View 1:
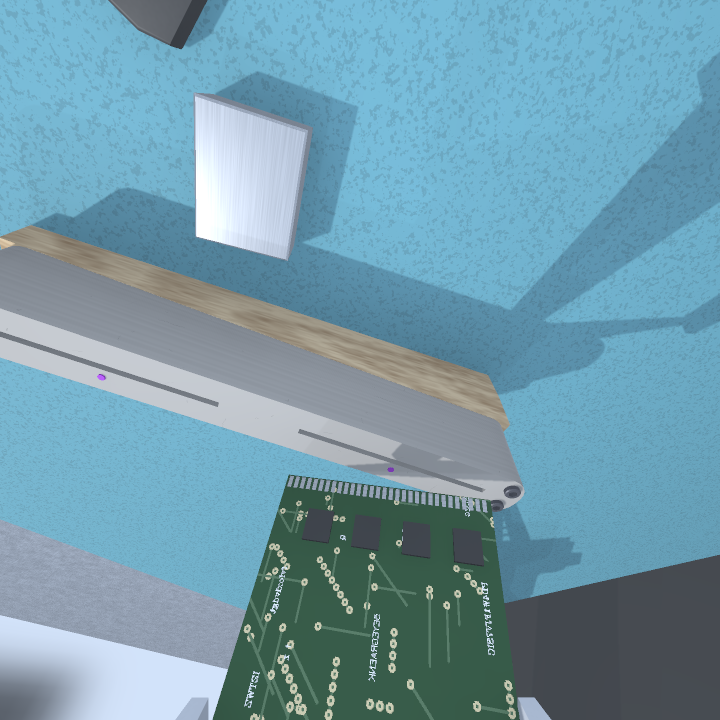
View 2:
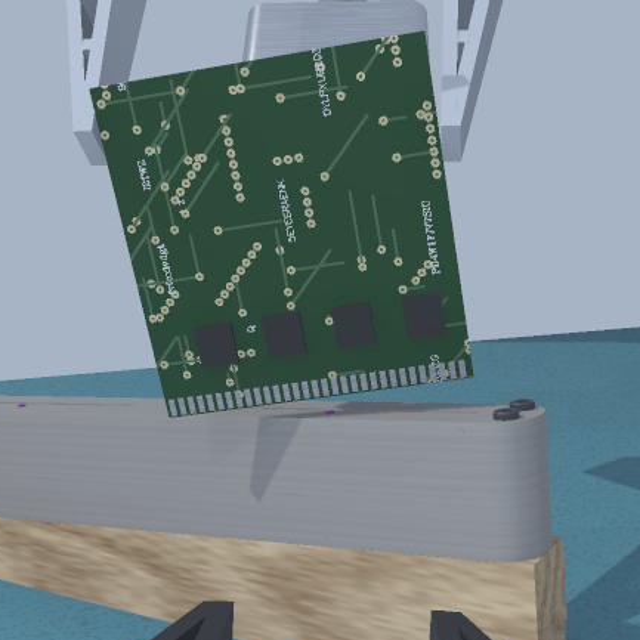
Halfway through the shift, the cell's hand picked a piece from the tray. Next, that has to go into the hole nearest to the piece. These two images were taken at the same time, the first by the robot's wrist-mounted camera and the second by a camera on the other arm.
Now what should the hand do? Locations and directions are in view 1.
Tilt the piece's back end 4.6° right and 9.2° closer to the camera, pivoting on its leading end. Turn it 22.4° clockwise, as seen from its back end. Shift the piece 3 mm right and 7 mm closer to the camera. Then push it straight in.
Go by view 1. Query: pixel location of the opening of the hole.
[395, 462]
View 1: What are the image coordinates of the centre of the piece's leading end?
[386, 487]
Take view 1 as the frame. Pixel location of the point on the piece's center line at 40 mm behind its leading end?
[370, 654]
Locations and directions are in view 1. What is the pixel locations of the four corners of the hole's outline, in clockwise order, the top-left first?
[302, 429], [483, 488], [480, 491], [300, 433]
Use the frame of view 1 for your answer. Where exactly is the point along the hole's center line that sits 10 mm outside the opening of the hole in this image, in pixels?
[396, 491]
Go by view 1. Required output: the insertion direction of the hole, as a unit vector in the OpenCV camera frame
[0.07, -0.57, 0.82]
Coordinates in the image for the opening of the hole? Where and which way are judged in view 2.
[339, 409]
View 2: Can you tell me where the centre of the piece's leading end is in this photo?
[319, 397]
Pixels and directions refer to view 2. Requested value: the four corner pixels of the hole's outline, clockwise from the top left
[216, 408], [221, 406], [477, 411], [473, 413]
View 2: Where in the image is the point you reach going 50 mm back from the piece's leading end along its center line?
[271, 150]
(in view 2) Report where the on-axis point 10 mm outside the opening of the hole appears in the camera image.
[335, 362]
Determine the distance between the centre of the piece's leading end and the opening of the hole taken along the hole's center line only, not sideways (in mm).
4 mm
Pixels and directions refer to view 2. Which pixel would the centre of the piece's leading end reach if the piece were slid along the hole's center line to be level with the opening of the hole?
[321, 417]
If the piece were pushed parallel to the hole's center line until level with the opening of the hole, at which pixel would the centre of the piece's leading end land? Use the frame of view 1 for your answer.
[386, 476]
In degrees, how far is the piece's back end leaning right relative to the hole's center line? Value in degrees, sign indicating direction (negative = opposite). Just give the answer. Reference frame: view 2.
-5.5
